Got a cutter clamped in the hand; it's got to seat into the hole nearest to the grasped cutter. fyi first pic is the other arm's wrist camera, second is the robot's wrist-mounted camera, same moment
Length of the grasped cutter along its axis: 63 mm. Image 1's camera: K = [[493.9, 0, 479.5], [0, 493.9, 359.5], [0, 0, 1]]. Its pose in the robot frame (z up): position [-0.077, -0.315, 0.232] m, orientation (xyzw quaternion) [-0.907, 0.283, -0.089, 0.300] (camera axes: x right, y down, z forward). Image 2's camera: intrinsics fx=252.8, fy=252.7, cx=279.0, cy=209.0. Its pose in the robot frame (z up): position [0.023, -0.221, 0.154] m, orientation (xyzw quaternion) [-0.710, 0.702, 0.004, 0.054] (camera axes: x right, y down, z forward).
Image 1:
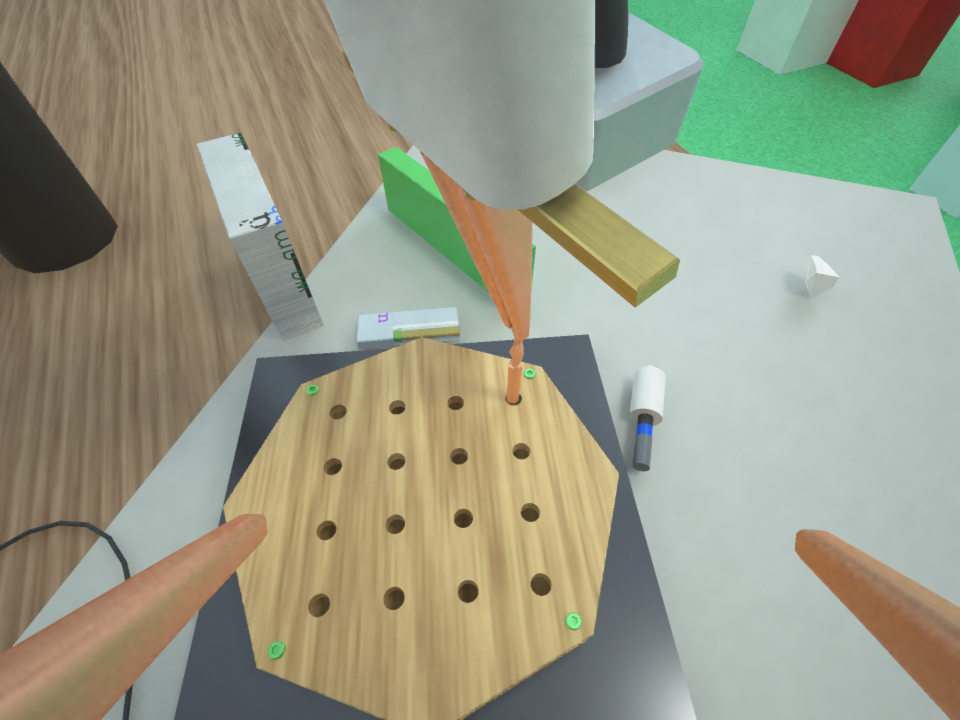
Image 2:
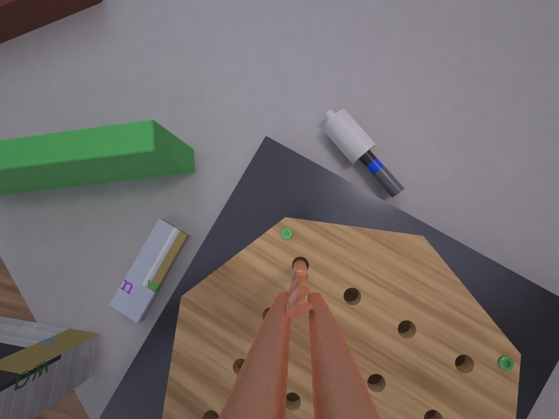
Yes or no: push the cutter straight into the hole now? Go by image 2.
Yes. It's lined up and straight, so push it straight in.

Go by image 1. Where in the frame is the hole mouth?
[513, 398]

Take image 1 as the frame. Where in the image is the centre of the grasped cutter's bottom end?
[512, 398]

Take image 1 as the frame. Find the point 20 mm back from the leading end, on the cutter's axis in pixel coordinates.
[514, 374]

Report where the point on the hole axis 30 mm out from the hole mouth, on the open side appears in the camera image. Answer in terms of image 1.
[516, 360]

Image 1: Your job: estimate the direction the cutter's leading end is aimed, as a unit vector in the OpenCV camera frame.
[0.01, 0.60, 0.80]

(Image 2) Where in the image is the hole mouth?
[300, 265]

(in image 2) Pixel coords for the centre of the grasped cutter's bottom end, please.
[300, 266]

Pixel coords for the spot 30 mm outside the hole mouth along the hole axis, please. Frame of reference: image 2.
[300, 277]

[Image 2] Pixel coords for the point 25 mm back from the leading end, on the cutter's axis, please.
[299, 276]

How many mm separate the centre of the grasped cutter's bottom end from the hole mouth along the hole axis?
0.2 mm

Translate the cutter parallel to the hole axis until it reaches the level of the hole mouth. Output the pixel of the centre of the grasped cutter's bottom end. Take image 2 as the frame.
[300, 266]

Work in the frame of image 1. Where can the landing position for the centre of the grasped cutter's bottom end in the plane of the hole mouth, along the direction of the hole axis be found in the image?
[512, 398]

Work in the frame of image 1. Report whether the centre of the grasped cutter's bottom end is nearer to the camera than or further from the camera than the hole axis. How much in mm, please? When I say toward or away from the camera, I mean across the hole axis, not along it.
0.2 mm nearer
